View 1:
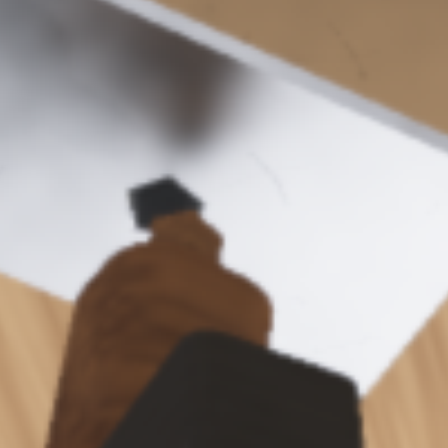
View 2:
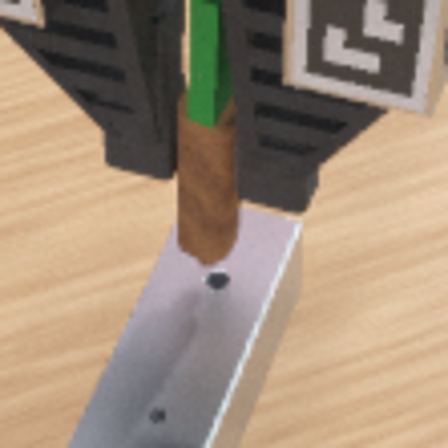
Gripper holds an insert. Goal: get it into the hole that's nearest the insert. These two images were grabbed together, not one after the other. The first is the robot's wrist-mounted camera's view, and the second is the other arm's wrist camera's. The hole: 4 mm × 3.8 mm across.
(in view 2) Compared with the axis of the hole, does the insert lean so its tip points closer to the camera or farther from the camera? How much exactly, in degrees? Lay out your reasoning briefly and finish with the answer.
If it were straight, the insert would be seen about 41° from end-on
It's seen about 39° from end-on
Its rear end leans 41 - 39 = 2° closer to the camera, so its tip points farther from the camera
Answer: 2° farther
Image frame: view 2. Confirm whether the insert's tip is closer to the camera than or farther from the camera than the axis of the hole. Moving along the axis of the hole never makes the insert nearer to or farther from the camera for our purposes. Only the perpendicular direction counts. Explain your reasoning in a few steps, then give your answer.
View 2: tip at [206, 259], hole at [218, 279]
View 1: tip at [186, 234], hole at [163, 208]
Let g be the gap along the axis, d the offset away from view 2's camera, and s the offset to the right in view 2
s ≈ -1.5 mm
In view 2 it looks 3.2 mm out along the axis: 0.65 g + 0.76 d = 3.2
In view 1 it looks 1.3 mm across the axis (right is positive): 1.0 d + 0.03 s = 1.3
Solving: g = 3.4 mm, d = 1.3 mm
Answer: farther
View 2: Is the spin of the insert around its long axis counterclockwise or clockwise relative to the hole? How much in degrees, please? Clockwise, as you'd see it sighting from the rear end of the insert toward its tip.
4° clockwise
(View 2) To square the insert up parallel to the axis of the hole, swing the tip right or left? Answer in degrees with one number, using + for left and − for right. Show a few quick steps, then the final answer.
Tip at [206, 259]
30 mm back along its center line: [213, 109]
If it were straight, that would be at [193, 102]
The difference has a component of 19.7 px right
At about 7.65 px/mm, that's 19.7 / 7.65 = 2.6 mm
Its rear end leans asin(2.6 / 30) = 5° that way, so its tip points left
Answer: -5
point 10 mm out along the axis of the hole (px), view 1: [146, 348]
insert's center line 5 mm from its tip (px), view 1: [173, 311]
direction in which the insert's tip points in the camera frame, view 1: [0.12, -0.66, 0.74]
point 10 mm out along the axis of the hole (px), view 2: [214, 235]
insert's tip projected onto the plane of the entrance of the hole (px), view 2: [207, 274]
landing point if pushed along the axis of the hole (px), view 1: [190, 188]
